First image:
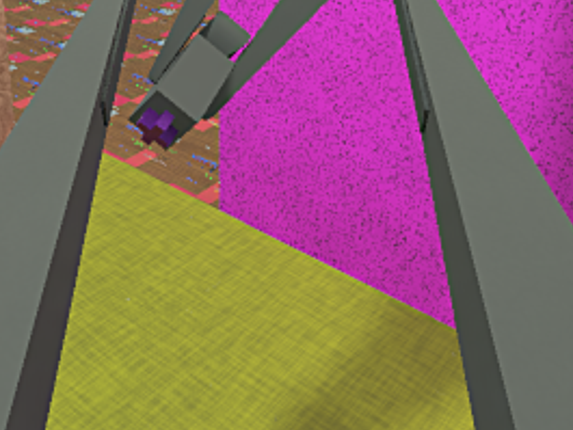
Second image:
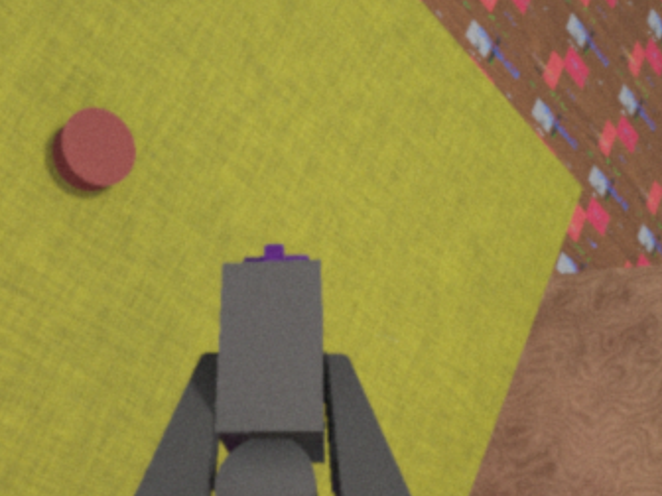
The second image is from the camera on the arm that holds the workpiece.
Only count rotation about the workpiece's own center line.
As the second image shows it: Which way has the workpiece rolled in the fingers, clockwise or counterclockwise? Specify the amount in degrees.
5° counterclockwise

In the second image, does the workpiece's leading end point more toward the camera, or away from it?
away
